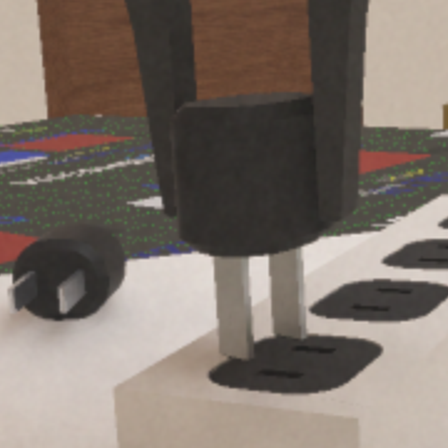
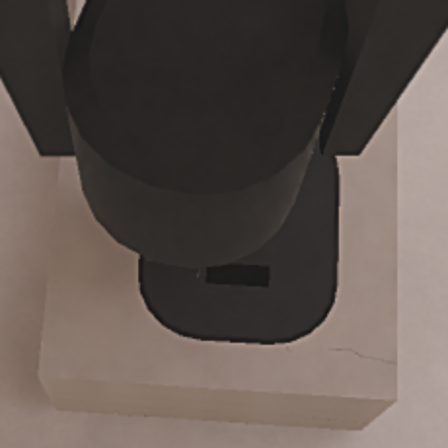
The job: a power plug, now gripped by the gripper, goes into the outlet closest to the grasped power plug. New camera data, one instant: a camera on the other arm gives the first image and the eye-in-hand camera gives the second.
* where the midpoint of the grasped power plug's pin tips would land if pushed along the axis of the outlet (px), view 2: (191, 222)

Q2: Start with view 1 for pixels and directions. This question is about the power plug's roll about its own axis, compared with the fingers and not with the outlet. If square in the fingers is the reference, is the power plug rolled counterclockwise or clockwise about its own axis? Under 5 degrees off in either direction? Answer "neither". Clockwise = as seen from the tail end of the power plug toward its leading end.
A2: clockwise

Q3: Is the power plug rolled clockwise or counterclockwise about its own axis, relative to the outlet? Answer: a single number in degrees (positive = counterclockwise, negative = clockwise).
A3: -16
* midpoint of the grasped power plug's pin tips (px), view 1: (264, 347)

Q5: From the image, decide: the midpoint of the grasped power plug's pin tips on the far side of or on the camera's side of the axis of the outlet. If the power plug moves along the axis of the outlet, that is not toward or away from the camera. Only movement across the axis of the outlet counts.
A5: far side

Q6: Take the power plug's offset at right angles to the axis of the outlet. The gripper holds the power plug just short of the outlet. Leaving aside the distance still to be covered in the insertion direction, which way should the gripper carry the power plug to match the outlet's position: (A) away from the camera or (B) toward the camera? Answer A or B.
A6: B
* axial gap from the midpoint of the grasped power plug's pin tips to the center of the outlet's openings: 0.2 cm
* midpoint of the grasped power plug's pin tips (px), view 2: (192, 216)
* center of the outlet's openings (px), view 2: (240, 223)
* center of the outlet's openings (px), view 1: (297, 361)

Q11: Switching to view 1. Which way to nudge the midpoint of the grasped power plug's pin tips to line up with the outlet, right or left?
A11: right

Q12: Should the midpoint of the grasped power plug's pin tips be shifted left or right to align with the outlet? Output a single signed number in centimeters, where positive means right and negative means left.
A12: 0.5
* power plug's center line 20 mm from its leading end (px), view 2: (198, 143)
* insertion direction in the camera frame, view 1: [0.06, 0.98, 0.19]
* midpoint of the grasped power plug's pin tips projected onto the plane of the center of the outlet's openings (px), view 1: (264, 358)
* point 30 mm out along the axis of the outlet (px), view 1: (286, 177)
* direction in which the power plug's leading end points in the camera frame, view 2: [0.01, 0.29, 0.96]
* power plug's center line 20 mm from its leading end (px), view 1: (256, 227)
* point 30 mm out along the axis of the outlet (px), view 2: (264, 106)
